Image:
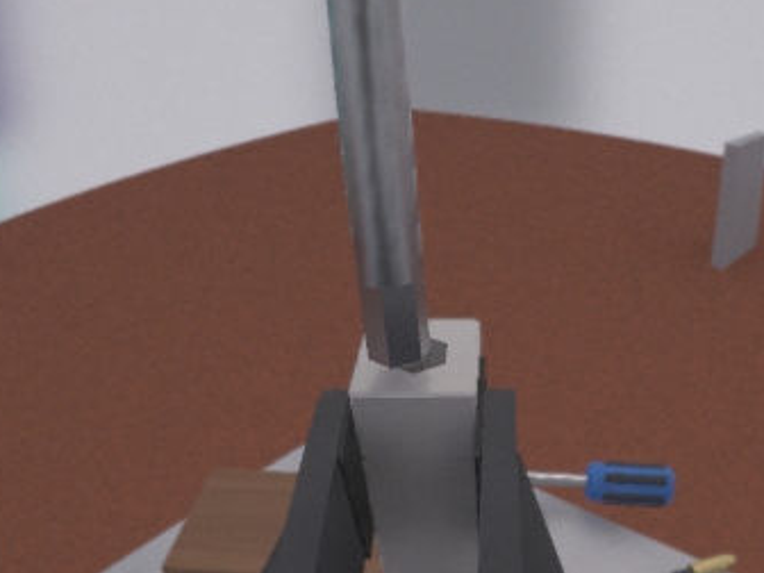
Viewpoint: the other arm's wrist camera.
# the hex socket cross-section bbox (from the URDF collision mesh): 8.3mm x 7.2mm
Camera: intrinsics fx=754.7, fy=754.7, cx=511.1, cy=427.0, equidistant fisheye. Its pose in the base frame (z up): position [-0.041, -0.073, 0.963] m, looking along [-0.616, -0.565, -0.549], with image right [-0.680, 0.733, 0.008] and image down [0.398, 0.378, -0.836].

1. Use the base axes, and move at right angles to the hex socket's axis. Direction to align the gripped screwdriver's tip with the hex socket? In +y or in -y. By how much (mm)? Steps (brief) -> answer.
Move right ≈ 2.0 mm, along [-0.79, 0.61, 0.03]
Move away from the camera ≈ 4.0 mm, along [-0.60, -0.79, 0.14]
y: 2.0 × 0.61 + 4.0 × -0.79 = -1.9 mm
Final answer: -y, 1.9 mm

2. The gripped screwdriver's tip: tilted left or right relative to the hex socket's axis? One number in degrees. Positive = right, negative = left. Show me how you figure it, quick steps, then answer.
Tip at (400, 356)
30 mm back along its center line: (372, 91)
If it were straight, that would be at (375, 100)
The difference has a component of 3.7 px left
At about 10.34 px/mm, that's 3.7 / 10.34 = 0.4 mm
Its rear end leans asin(0.4 / 30) = 1° that way, so its tip points right
Final answer: +1

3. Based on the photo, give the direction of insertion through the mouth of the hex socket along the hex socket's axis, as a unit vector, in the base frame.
[-0.11, -0.09, -0.99]

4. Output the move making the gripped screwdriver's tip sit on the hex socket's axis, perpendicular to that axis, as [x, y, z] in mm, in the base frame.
[-4.0, -1.9, 0.6]

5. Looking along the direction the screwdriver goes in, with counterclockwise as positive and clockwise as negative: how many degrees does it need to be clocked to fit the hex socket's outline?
10°

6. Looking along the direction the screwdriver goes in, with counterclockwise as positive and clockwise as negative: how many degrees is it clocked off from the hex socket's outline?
-10°

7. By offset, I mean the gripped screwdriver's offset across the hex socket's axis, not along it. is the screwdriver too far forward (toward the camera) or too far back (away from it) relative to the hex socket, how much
too far forward, 4.0 mm

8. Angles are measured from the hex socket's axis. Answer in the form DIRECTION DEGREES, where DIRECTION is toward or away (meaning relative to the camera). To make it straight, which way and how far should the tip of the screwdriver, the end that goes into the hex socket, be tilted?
away 8

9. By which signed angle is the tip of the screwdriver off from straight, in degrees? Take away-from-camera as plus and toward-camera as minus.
-8°

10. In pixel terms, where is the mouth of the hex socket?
(417, 353)

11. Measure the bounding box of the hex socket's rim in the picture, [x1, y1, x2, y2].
[386, 335, 447, 373]

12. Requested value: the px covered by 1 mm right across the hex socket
8.3

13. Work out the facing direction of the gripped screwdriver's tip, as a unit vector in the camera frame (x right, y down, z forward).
[0.04, 0.84, 0.55]

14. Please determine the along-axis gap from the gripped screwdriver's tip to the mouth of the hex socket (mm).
2.8 mm

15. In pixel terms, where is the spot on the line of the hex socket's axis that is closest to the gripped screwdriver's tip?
(415, 334)

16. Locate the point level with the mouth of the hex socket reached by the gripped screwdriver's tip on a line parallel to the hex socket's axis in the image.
(402, 375)
